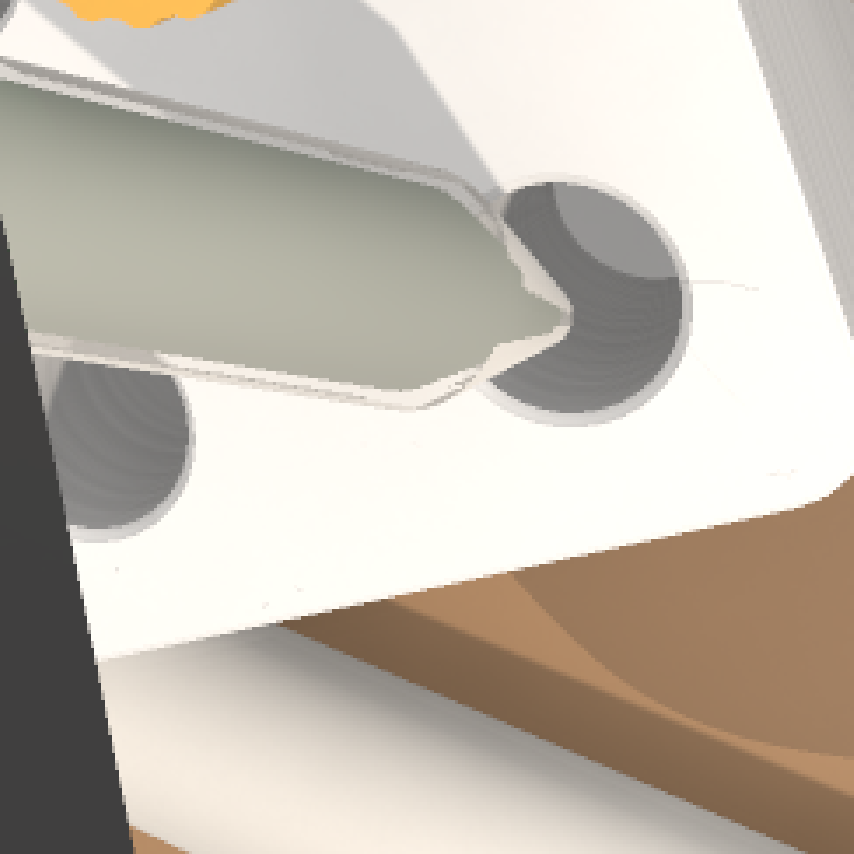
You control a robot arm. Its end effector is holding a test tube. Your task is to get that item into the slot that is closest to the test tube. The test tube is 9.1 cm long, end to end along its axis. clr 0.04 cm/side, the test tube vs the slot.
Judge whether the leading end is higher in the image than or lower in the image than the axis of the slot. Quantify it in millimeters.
0 mm
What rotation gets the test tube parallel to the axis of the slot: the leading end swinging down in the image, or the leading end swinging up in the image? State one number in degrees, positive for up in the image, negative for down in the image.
+17.5
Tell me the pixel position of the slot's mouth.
(560, 301)
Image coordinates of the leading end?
(549, 316)
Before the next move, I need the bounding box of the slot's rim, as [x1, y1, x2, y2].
[444, 185, 680, 415]
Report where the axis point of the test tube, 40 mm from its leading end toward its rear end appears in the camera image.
(121, 227)
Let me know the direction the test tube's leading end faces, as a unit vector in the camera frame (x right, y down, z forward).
[0.74, 0.21, 0.64]
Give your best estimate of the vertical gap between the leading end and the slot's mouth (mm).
4 mm
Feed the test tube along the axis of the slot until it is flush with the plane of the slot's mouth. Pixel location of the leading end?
(560, 301)
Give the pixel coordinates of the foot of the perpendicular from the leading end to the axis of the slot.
(548, 316)
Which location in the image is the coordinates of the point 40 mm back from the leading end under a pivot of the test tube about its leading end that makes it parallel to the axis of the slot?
(404, 505)
